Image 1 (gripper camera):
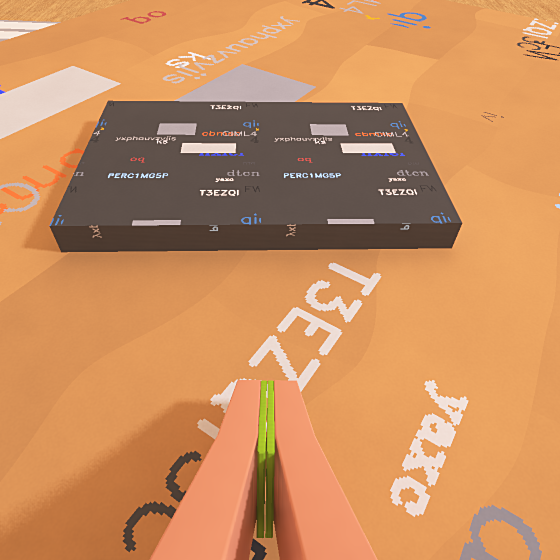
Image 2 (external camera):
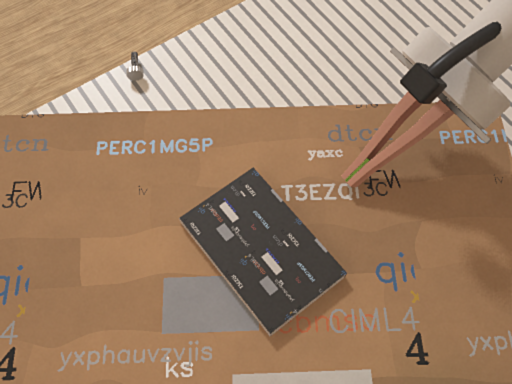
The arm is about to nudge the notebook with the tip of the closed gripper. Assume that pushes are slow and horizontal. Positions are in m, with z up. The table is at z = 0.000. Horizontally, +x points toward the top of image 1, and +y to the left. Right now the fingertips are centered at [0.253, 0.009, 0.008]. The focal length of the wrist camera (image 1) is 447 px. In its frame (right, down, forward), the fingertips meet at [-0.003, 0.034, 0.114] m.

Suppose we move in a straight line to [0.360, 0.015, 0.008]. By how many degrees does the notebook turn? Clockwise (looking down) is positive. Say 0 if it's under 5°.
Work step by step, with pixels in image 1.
The push goes from [266, 413] to [257, 173].
In image 1, it goes mostly up.
The center of mass is at [259, 165].
The push's line passes through the center of mass.
Pushing up, through the center of mass, slides it with almost no turn.
Answer: 0

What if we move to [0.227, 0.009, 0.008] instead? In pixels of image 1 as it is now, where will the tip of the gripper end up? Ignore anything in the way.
[264, 525]
